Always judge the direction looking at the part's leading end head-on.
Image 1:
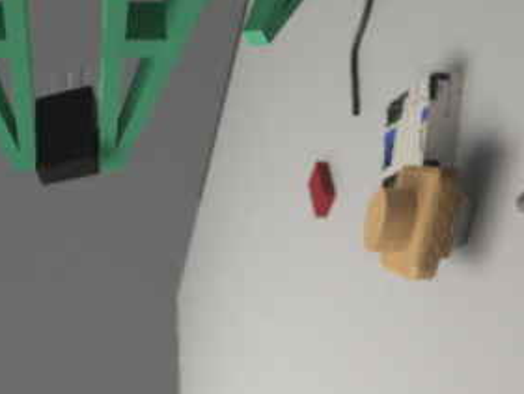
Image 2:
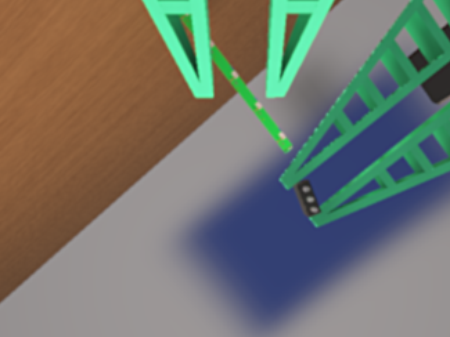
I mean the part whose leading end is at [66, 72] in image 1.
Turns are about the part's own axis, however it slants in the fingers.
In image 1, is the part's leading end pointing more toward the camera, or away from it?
away

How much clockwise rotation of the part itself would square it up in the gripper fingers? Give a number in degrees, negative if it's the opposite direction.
-16.1
